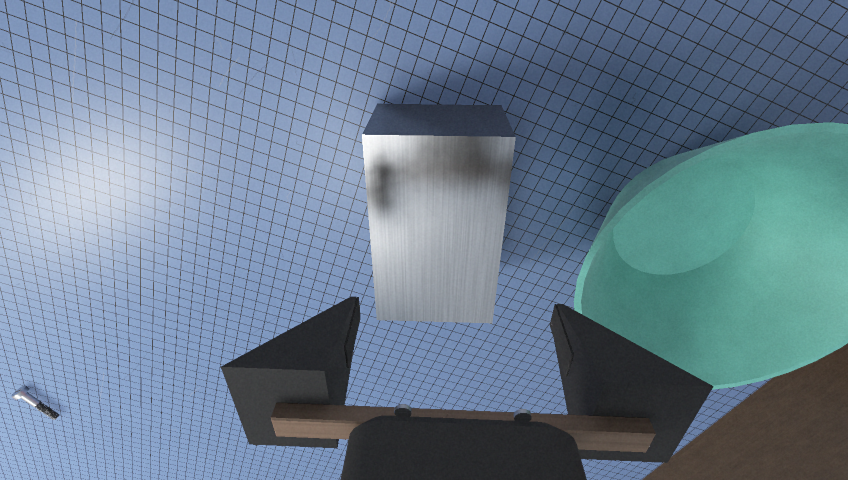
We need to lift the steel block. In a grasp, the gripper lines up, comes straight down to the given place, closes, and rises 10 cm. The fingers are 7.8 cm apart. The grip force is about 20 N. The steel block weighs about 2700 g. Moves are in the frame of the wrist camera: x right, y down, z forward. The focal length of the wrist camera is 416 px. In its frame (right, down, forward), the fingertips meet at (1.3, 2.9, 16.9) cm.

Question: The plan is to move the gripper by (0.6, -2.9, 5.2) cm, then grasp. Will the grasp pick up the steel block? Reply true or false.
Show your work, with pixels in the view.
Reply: Open fingertips: (385, 238) and (532, 242)
Their height above the table: 3.4 cm
Way in: a finger hits the steel block at (382, 262).
Answer: false

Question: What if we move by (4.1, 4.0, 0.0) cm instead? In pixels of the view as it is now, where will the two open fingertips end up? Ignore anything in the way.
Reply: (459, 404) and (652, 412)

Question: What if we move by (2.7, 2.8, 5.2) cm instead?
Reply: (424, 344) and (572, 350)

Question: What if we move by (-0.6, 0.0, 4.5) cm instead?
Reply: (360, 293) and (512, 298)

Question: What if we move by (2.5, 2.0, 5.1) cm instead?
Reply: (422, 330) and (570, 336)

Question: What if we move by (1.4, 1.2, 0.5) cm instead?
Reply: (394, 333) and (581, 340)

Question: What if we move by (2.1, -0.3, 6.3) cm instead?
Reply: (415, 283) and (555, 288)

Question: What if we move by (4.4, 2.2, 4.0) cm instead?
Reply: (459, 337) and (615, 343)
